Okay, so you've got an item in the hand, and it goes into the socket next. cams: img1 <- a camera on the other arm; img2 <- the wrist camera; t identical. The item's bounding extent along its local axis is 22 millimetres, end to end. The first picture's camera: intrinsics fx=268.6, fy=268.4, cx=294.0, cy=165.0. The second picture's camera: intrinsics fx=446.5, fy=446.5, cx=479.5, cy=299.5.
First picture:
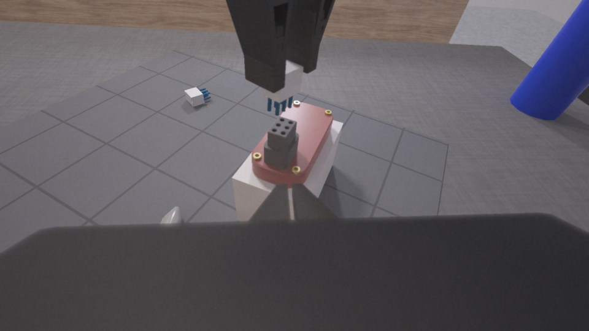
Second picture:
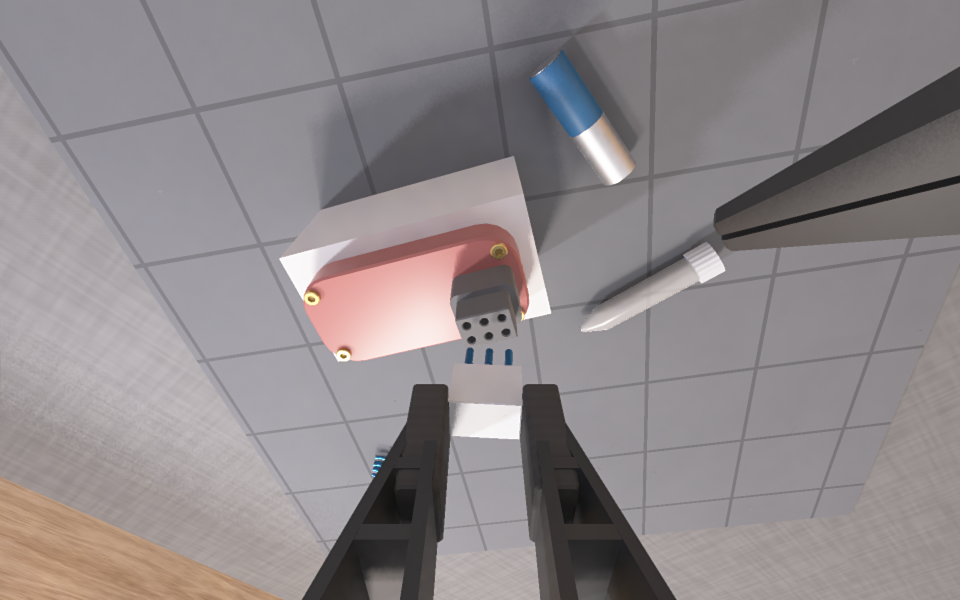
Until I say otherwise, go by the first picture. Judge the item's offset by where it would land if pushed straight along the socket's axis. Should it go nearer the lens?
Yes
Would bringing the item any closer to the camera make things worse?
No
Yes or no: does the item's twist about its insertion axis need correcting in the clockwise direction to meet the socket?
No
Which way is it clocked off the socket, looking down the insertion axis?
Clockwise
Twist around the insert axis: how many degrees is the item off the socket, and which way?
16°, clockwise
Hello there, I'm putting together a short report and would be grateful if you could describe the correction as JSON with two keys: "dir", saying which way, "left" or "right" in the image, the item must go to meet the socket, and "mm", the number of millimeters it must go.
{"dir": "right", "mm": 2}
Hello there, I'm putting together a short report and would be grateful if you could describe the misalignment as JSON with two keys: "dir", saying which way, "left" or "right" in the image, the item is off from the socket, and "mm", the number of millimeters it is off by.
{"dir": "left", "mm": 2}
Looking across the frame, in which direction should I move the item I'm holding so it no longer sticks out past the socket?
To the right.
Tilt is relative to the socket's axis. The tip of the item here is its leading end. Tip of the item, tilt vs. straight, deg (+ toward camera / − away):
3°
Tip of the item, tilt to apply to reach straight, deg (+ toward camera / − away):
-3°
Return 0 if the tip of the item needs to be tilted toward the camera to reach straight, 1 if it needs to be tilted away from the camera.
1
